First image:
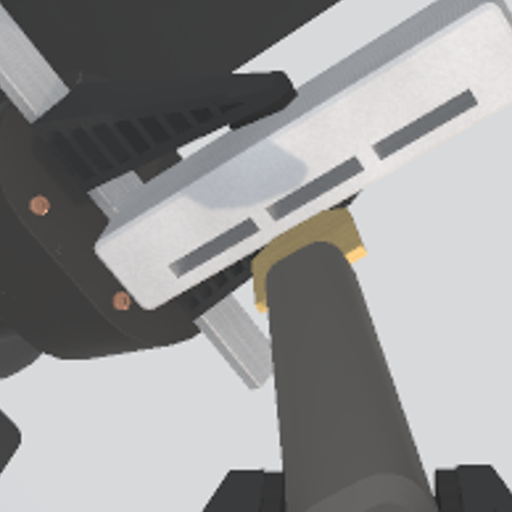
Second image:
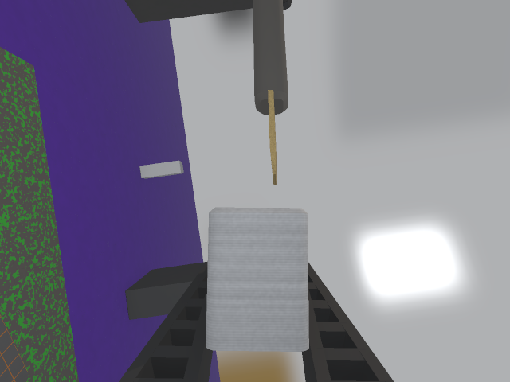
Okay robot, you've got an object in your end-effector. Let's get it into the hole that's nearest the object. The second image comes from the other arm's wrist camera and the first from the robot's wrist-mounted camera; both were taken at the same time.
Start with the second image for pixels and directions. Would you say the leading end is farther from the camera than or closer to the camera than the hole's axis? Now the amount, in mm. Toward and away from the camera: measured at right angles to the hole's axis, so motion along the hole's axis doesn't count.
3 mm closer
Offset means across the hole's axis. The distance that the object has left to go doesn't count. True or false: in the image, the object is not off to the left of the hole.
True
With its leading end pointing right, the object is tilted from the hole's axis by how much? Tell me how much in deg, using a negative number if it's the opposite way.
2
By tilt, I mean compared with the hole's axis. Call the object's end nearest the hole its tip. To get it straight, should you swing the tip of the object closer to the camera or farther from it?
farther
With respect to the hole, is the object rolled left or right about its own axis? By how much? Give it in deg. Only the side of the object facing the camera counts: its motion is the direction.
5 deg left
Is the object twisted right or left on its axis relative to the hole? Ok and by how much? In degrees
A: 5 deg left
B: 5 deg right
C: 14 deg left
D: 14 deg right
A
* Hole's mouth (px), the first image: (314, 189)
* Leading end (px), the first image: (299, 226)
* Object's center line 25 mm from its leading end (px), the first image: (308, 268)
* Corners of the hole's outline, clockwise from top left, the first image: (265, 208), (355, 155), (365, 169), (275, 221)
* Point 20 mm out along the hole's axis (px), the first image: (304, 231)
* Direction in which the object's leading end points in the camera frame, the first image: [-0.09, -0.34, 0.94]
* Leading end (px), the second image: (274, 180)
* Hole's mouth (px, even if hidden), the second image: (270, 214)
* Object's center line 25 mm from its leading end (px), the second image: (272, 119)
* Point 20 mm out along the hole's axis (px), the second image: (270, 160)
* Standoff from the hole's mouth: 12 mm
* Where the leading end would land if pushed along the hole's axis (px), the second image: (274, 213)
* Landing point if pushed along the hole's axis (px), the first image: (305, 201)
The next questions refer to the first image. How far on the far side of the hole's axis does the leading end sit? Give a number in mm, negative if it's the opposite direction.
3
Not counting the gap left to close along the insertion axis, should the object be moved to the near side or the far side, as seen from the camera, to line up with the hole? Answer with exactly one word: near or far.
near
